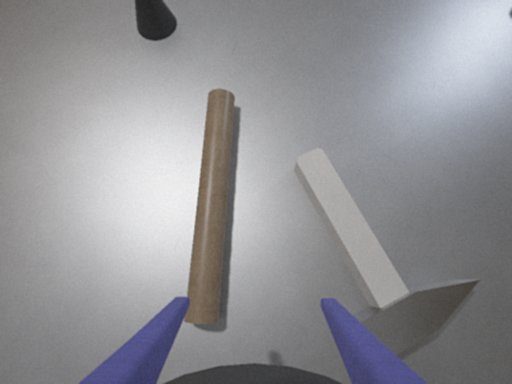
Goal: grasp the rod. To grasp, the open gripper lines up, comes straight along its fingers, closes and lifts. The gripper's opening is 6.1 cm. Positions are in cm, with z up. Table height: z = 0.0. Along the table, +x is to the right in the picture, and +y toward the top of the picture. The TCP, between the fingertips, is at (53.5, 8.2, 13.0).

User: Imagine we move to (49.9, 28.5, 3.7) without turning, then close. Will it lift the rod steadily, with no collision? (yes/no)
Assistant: no

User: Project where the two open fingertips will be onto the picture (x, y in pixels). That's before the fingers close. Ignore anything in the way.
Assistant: (186, 72) and (249, 72)

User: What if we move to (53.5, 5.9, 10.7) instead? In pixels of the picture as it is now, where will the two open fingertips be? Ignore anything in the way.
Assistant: (196, 345) and (313, 346)

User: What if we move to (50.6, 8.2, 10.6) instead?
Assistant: (146, 298) and (258, 299)

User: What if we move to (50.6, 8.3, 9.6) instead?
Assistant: (151, 296) and (256, 296)

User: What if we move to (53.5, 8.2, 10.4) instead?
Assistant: (198, 297) and (309, 298)
